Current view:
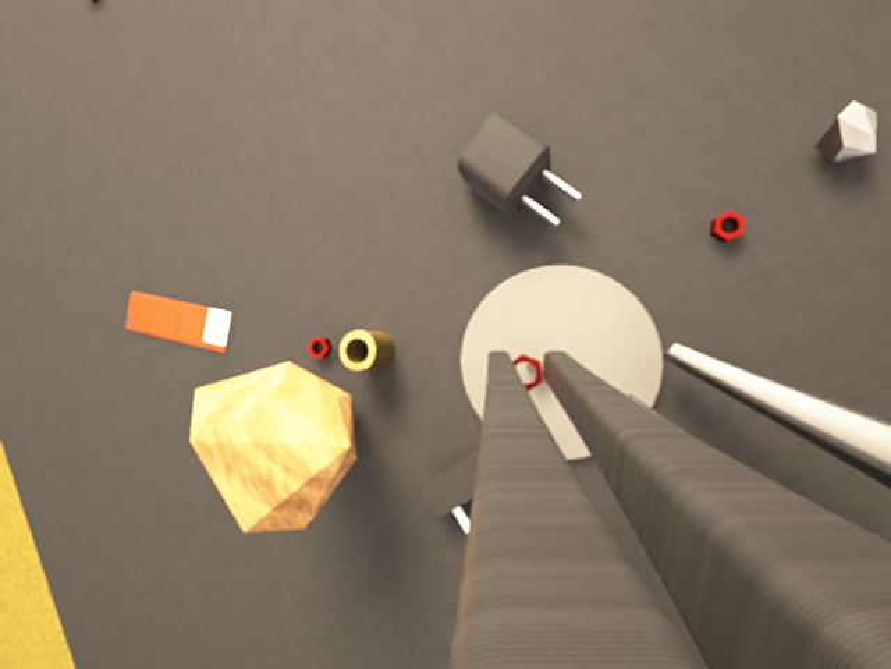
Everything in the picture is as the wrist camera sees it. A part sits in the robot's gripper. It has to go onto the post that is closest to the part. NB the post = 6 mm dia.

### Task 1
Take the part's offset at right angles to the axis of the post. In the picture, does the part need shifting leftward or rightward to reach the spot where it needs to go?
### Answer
It needs shifting rightward.
